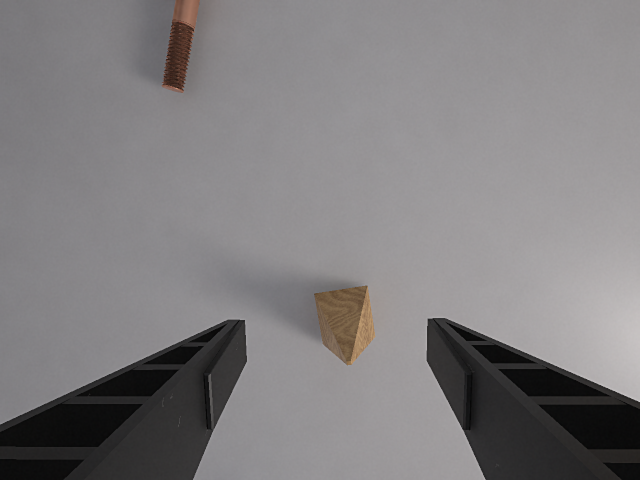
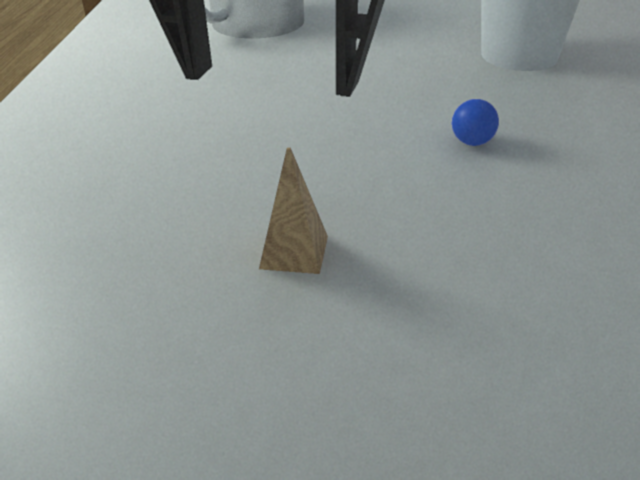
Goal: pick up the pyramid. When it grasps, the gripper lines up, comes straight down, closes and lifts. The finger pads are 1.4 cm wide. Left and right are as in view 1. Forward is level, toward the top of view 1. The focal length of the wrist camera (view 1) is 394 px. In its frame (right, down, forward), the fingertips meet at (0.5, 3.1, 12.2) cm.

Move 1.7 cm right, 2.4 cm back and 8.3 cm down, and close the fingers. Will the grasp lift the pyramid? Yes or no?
Yes

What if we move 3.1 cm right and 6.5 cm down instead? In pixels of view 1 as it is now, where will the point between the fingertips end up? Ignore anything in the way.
(401, 286)

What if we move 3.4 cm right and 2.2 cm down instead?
(429, 317)

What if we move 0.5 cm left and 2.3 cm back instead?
(318, 408)

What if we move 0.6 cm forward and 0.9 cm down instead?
(335, 312)

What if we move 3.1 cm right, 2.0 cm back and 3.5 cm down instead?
(412, 353)

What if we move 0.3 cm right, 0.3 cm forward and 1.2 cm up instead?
(348, 346)

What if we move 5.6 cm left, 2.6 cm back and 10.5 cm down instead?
(239, 311)
